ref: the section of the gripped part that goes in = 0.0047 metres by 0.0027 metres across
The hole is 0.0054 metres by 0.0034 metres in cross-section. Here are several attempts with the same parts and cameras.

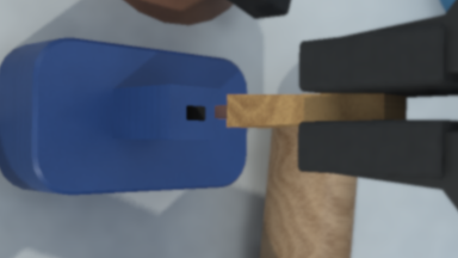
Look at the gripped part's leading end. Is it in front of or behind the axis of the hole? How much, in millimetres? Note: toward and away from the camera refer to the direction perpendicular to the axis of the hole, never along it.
0 mm

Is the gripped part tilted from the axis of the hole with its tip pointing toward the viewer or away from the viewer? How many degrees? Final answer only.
0°

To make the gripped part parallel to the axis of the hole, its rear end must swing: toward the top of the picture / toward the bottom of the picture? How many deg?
0°

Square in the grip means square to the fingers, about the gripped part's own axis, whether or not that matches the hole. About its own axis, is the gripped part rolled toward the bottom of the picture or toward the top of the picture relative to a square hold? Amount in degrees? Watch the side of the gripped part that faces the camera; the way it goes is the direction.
0°

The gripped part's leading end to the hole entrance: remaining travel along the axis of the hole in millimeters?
9 mm

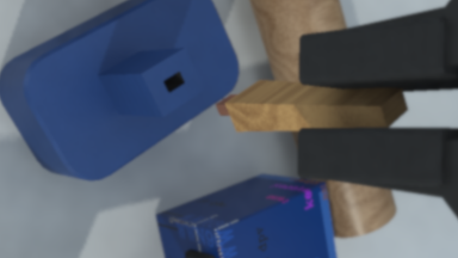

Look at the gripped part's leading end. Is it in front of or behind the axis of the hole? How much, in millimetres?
4 mm in front

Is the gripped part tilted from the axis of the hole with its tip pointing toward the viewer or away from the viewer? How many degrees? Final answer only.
3° toward

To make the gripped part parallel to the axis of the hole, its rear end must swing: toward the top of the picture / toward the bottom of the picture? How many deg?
0°

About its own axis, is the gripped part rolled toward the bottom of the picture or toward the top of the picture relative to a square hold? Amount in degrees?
31° down

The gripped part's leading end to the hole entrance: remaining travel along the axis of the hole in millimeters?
26 mm

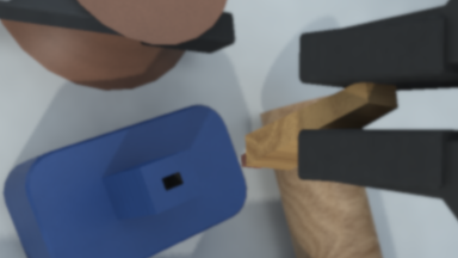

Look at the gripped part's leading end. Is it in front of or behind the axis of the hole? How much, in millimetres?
4 mm behind

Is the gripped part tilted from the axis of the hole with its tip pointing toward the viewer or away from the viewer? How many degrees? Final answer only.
3° away

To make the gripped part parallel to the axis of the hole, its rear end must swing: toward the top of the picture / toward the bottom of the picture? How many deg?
8° down

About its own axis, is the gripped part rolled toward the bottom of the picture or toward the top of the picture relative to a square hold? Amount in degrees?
6° up

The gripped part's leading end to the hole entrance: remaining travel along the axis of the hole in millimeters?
28 mm
